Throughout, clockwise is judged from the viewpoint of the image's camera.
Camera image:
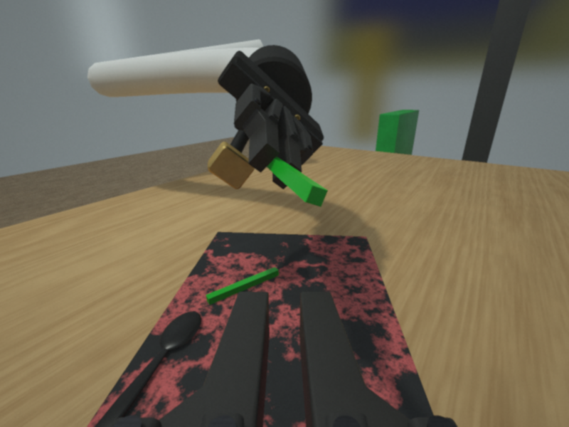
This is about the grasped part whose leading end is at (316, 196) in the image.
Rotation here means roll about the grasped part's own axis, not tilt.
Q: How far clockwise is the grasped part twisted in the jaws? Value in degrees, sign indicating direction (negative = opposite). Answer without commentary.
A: -18
